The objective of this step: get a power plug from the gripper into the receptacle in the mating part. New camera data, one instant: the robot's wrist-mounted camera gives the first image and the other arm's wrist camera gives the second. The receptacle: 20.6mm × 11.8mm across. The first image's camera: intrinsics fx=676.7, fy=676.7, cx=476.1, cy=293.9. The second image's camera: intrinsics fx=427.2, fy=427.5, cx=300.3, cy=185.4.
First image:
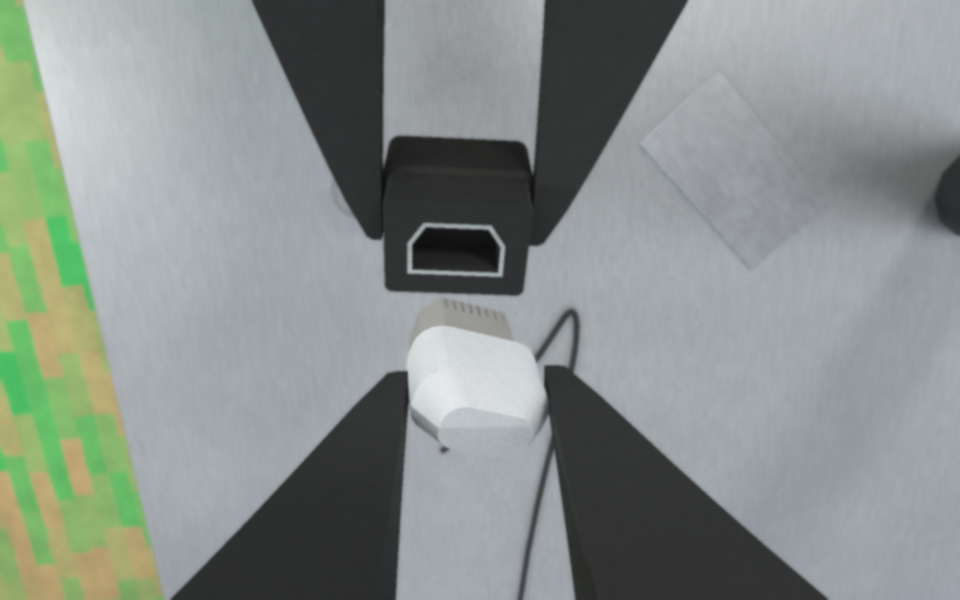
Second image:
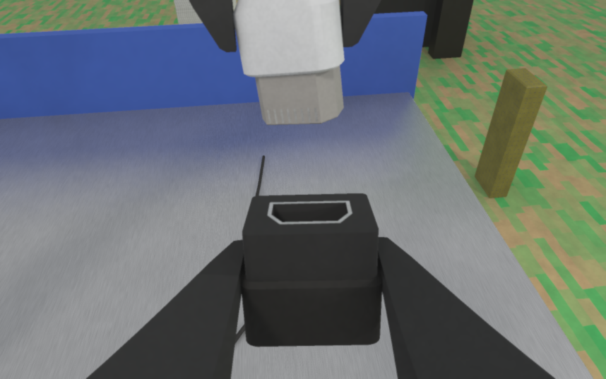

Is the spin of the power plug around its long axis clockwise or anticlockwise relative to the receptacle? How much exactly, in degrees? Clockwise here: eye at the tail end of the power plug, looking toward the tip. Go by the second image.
17.4° clockwise
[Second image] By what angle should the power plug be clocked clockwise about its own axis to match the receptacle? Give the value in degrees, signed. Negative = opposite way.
-17.4
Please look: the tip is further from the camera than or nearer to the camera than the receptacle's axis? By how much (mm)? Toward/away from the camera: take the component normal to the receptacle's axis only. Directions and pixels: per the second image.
2.8 mm further
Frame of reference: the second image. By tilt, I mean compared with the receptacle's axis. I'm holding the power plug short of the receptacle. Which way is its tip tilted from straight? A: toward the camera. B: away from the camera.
B
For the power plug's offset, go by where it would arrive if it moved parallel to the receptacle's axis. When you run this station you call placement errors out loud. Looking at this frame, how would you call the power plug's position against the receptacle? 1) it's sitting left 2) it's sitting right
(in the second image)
1
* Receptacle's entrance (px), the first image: [456, 250]
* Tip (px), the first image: [463, 327]
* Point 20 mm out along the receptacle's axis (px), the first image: [456, 300]
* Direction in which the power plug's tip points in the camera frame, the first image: [-0.13, -0.50, 0.85]
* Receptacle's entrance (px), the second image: [309, 212]
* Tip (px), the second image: [300, 117]
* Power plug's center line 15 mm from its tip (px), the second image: [292, 56]
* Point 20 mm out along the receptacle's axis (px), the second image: [307, 140]
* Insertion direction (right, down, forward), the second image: [0.03, 0.93, 0.36]
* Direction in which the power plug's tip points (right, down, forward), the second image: [0.13, 0.89, 0.44]
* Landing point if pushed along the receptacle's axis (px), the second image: [303, 208]
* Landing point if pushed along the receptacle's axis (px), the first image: [463, 260]
